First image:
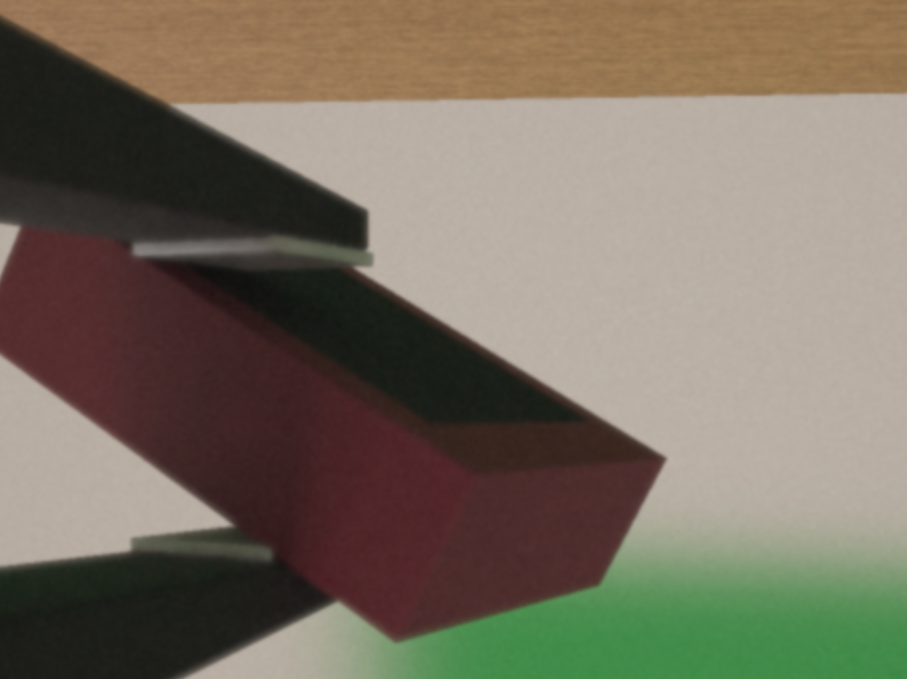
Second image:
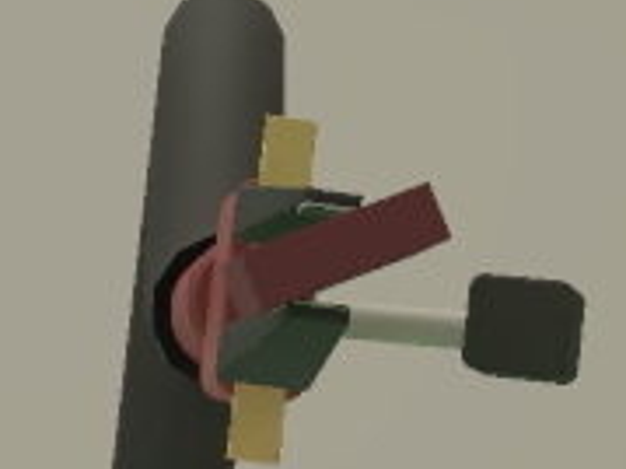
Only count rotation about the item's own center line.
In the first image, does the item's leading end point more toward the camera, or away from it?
away
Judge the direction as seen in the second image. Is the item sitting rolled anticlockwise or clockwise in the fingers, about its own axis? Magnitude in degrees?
28° anticlockwise
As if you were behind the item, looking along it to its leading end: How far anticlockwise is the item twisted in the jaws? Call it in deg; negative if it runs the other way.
-28
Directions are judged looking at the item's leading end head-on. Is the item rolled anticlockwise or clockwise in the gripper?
anticlockwise
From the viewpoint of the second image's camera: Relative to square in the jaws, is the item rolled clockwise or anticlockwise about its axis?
anticlockwise
